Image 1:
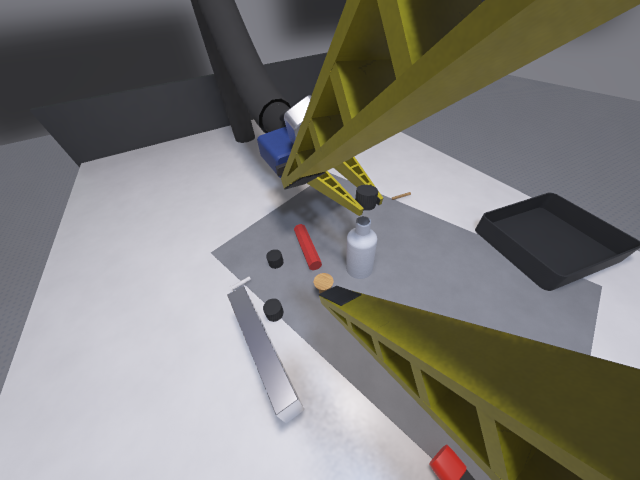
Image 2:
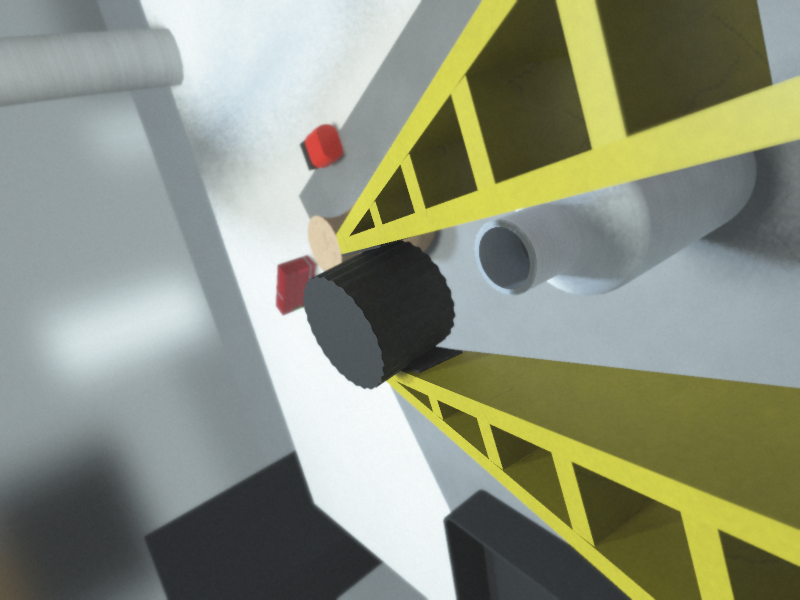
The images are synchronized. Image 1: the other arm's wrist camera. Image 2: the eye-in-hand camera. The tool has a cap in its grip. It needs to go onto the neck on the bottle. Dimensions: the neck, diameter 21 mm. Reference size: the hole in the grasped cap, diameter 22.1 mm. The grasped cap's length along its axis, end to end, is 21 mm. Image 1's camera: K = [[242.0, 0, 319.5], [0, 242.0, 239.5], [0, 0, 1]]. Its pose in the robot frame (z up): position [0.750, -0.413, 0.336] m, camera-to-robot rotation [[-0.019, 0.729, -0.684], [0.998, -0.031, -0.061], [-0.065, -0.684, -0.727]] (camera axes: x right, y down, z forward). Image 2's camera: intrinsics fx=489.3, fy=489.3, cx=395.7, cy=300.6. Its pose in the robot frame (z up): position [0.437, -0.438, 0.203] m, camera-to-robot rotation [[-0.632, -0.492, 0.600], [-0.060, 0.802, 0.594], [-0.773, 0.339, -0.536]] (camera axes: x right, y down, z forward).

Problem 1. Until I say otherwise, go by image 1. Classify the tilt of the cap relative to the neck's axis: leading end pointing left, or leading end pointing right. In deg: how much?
3° left
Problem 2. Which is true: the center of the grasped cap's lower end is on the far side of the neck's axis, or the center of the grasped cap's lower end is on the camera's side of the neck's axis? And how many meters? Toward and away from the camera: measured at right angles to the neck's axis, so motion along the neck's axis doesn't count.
0.0021 m to the camera's side
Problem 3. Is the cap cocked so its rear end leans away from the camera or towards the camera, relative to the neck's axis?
away
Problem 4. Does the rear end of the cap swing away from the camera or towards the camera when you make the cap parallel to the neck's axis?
towards
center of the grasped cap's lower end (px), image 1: [365, 204]
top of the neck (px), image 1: [363, 221]
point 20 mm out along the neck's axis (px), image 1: [364, 209]
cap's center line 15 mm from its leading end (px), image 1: [366, 194]
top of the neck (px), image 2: [503, 258]
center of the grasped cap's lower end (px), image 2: [411, 292]
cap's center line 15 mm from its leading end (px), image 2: [363, 321]
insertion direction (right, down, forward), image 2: [0.77, -0.34, 0.54]
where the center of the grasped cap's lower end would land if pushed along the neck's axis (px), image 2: [497, 255]
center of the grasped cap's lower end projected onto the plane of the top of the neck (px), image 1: [363, 222]
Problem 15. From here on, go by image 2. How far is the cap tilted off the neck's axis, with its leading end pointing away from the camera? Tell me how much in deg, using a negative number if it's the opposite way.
1
